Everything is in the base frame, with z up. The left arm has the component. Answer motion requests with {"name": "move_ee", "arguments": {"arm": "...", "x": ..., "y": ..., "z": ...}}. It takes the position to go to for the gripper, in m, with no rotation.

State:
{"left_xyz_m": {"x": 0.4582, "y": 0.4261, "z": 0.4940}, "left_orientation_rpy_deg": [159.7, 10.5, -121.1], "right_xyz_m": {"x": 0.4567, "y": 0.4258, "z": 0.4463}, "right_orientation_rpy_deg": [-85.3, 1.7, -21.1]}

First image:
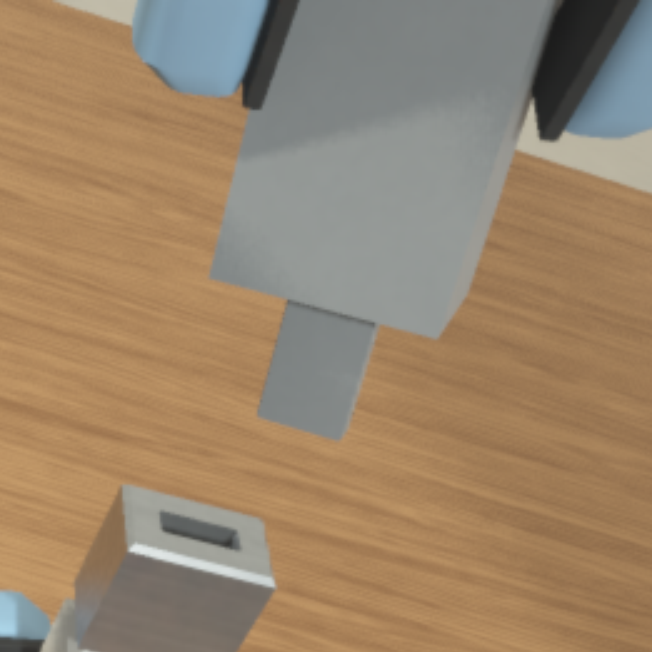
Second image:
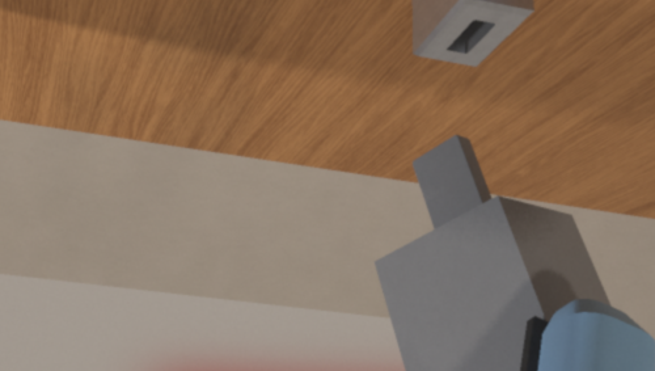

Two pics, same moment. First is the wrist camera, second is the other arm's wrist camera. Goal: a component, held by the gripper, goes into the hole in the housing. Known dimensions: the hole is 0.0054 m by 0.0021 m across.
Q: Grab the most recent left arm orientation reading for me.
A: [159.7, 10.5, -121.1]
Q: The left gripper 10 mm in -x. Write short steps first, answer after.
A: Now at {"x": 0.4582, "y": 0.4261, "z": 0.4940}
Move by {"x": -0.0100, "y": 0.0000, "z": 0.0000}
x: 0.4582 - 0.0100 = 0.4482
y: 0.4261 + 0.0000 = 0.4261
z: 0.4940 + 0.0000 = 0.4940
Answer: {"name": "move_ee", "arguments": {"arm": "left", "x": 0.4482, "y": 0.4261, "z": 0.4940}}
